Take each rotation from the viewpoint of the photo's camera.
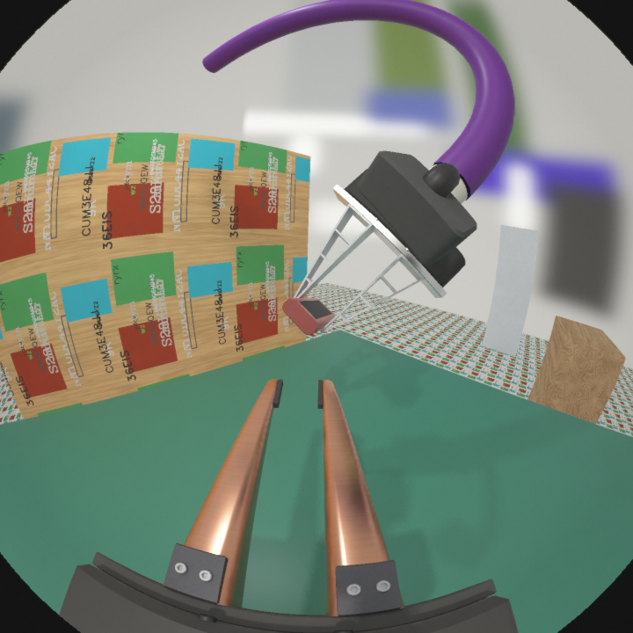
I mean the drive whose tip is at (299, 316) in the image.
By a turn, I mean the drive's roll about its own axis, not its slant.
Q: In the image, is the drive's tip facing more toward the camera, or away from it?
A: toward
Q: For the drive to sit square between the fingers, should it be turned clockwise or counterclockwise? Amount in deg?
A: clockwise, 2°
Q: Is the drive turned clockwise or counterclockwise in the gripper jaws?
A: counterclockwise
